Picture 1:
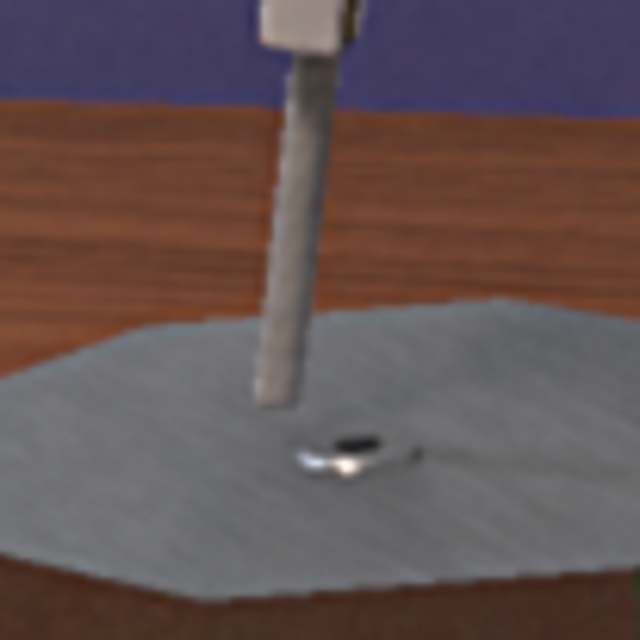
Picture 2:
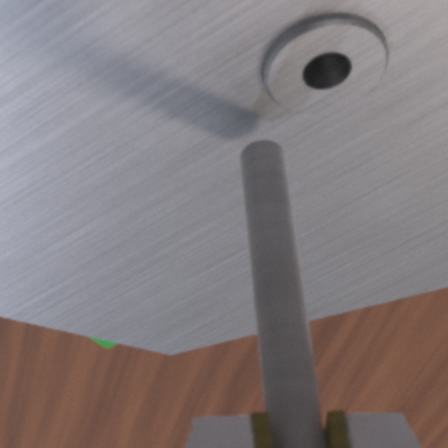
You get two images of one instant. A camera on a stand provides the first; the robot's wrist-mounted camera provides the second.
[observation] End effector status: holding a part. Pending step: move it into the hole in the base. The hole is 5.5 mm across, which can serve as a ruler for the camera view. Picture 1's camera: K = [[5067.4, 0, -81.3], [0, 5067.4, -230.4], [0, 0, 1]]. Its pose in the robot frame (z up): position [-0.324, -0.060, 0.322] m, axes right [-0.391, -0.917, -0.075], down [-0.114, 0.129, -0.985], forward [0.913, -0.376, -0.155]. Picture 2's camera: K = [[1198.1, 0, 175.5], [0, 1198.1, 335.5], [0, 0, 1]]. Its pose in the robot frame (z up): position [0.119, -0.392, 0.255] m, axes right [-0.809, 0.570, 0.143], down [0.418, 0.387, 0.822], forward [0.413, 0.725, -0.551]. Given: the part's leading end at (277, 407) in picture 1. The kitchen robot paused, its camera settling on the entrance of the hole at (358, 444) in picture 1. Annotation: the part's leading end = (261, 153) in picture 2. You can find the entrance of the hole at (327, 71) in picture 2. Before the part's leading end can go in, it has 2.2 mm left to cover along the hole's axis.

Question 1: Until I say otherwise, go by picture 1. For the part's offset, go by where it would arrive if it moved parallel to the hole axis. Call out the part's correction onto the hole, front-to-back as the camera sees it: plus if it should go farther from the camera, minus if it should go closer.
-8.4 mm
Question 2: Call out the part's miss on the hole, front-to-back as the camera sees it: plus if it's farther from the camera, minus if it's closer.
+8.4 mm
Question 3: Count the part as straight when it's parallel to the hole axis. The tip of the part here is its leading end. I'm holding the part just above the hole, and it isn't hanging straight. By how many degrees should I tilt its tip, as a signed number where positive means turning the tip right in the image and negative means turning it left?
10°
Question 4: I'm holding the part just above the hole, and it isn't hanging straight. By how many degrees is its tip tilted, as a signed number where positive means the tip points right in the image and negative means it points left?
-10°
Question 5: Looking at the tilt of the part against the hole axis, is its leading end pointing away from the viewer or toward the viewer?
Toward
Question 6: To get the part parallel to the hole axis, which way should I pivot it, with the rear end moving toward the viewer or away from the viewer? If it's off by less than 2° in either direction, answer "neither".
Toward
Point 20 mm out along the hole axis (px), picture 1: (346, 264)
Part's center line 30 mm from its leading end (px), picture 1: (307, 137)
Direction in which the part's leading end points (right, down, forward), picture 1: [-0.10, 0.99, 0.08]
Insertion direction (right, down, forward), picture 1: [0.07, 0.98, 0.16]
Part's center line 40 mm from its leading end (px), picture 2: (295, 429)
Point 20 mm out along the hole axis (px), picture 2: (369, 211)
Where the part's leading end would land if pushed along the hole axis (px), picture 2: (258, 139)
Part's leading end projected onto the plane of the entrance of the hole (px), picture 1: (278, 426)
